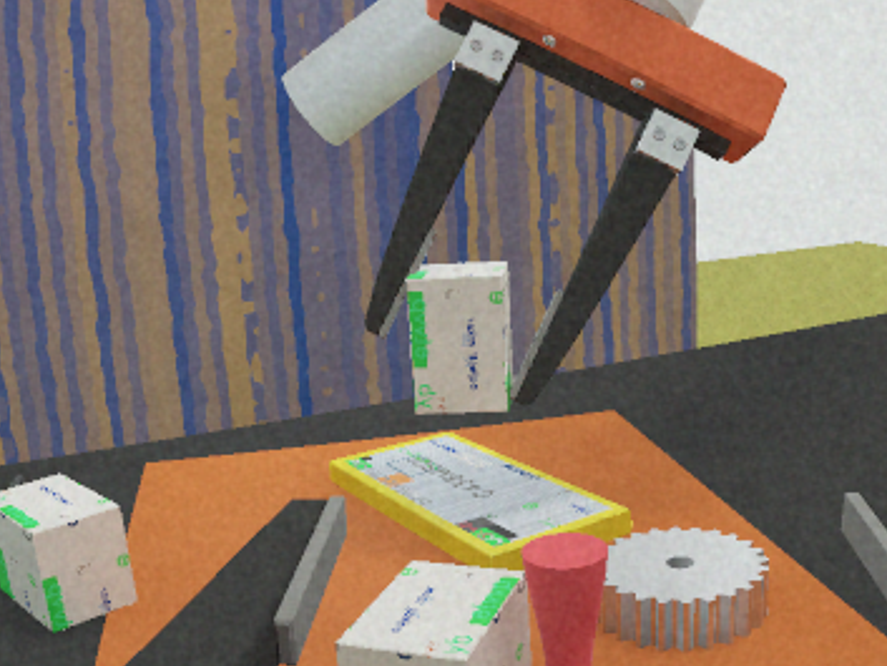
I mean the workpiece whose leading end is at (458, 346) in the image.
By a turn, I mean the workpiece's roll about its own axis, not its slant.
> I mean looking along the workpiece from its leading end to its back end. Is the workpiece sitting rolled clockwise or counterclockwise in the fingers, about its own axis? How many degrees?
counterclockwise, 28°

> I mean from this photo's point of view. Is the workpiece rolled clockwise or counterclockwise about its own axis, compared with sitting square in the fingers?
counterclockwise

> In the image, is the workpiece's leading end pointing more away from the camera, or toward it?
toward

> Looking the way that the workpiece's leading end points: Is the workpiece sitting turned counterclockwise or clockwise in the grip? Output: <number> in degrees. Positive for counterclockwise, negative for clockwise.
-28
